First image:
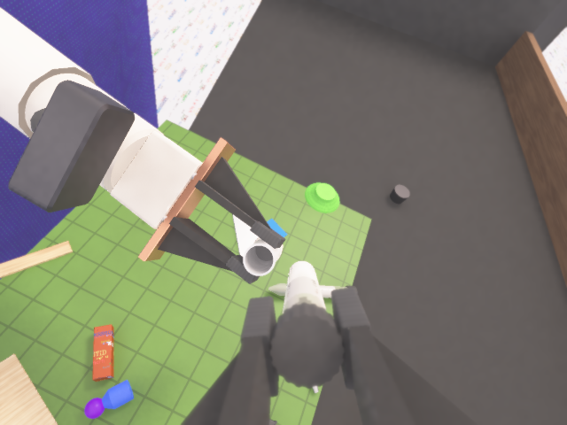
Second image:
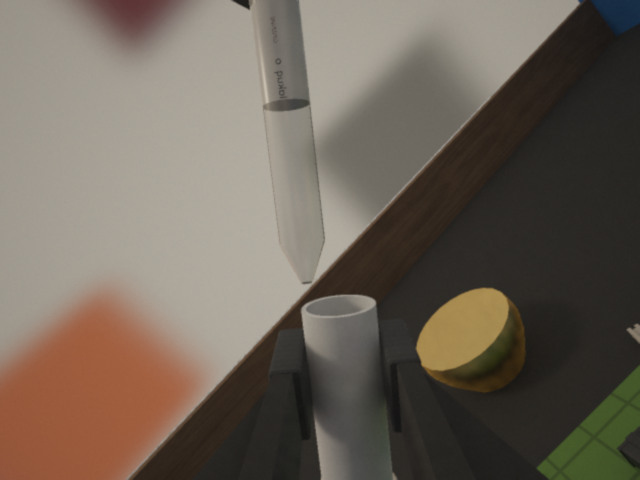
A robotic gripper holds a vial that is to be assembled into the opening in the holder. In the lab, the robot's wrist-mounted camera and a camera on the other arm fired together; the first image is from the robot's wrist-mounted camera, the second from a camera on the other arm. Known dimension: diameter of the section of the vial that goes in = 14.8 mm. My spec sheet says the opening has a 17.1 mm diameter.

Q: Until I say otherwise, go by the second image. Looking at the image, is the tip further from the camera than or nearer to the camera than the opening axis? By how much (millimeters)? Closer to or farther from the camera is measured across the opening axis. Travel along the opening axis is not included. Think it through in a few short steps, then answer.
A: Tip at [306, 282], opening at [338, 305]
Gap along the axis ≈ 1.3 mm
Pushed straight in, it lands at [307, 286]
Its miss has a component of 21.7 px further from the camera
Scale that way ≈ 0.88 px/mm
Offset = 21.7 / 0.88 = 24.7 mm
Answer: Further, 24.7 mm

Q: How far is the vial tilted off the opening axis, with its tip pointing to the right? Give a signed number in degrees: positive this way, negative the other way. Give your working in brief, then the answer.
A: Tip at [306, 282]
50 mm back along its center line: [288, 126]
If it were straight, that would be at [288, 126]
The difference has a component of 0.5 px to the right
At about 3.22 px/mm, that's 0.5 / 3.22 = 0.2 mm
Its tail end leans asin(0.2 / 50) = 0° that way
Answer: 0
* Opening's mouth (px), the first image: [259, 259]
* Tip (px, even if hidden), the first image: [301, 270]
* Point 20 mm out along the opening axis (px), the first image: [254, 265]
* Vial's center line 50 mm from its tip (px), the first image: [303, 290]
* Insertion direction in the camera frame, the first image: [0.04, 0.00, 1.00]
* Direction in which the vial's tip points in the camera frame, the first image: [0.04, -0.01, 1.00]
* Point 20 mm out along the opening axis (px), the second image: [330, 229]
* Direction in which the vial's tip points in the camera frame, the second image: [0.11, 0.99, 0.12]
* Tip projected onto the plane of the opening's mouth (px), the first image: [301, 269]
